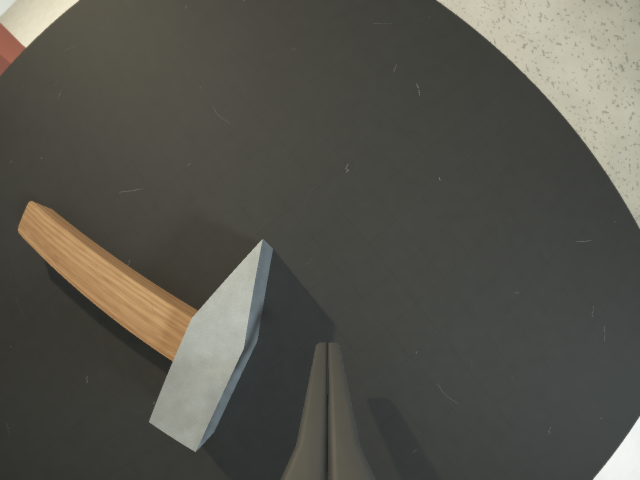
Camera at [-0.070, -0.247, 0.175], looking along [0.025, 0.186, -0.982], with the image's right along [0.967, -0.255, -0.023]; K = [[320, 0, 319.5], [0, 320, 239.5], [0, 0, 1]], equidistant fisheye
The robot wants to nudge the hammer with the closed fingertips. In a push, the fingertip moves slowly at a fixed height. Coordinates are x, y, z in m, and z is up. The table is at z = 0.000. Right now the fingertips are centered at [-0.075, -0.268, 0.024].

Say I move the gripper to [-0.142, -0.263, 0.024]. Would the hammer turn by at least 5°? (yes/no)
no

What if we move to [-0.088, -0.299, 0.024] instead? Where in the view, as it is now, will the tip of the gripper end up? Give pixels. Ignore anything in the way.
[319, 412]
